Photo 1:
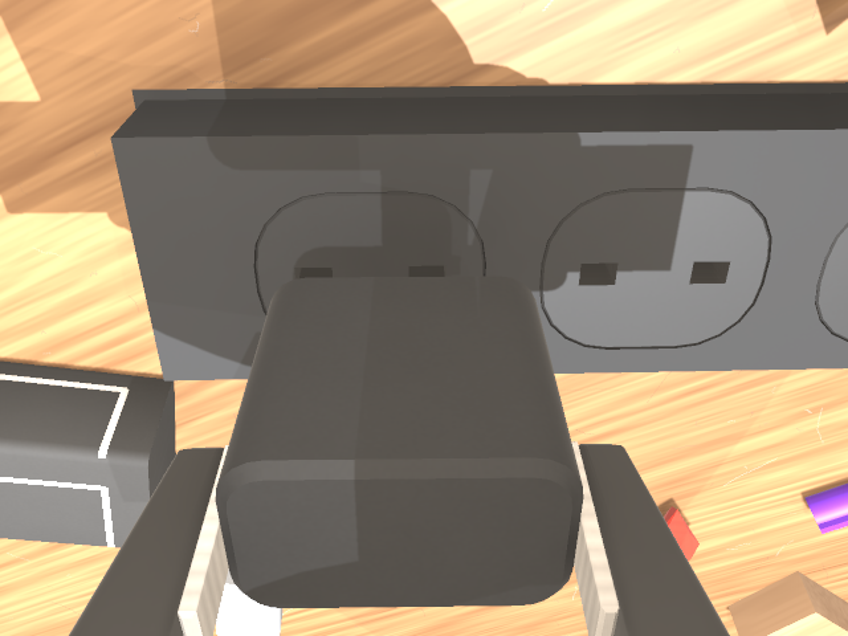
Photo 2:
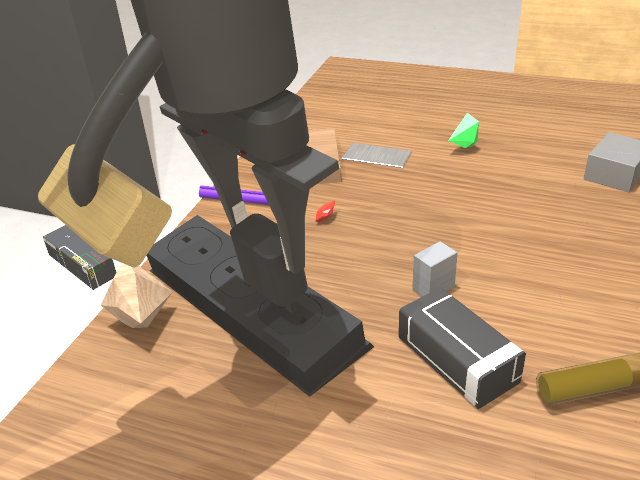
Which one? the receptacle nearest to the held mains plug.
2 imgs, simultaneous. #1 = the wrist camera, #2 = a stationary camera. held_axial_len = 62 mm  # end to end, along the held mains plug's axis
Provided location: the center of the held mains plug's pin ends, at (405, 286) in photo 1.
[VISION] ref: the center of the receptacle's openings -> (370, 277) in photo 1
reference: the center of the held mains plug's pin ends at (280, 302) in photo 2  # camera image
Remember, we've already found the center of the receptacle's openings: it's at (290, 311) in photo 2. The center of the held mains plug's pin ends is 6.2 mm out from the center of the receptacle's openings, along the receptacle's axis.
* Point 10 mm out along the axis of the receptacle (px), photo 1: (369, 304)
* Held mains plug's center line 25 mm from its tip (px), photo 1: (403, 364)
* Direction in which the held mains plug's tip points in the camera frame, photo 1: [-0.01, -0.54, 0.84]
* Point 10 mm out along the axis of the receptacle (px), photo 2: (287, 301)
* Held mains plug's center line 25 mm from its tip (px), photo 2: (273, 276)
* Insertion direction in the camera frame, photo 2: [0.15, 0.74, 0.66]
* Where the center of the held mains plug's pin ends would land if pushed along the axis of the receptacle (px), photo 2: (282, 308)
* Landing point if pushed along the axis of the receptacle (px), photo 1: (404, 269)
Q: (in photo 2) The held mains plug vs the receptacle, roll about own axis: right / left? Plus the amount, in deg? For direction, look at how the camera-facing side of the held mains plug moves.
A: 0°
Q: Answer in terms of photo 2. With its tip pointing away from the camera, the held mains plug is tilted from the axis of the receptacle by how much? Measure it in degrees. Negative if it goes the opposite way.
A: 1
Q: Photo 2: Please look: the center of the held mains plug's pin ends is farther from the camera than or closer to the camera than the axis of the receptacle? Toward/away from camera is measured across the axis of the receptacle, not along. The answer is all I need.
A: Farther
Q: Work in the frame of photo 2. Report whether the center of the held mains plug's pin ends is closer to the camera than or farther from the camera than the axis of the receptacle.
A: Farther
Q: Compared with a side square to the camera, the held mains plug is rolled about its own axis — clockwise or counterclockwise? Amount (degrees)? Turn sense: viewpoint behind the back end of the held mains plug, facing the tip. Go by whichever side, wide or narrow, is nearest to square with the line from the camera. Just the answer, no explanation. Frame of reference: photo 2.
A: 31° counterclockwise
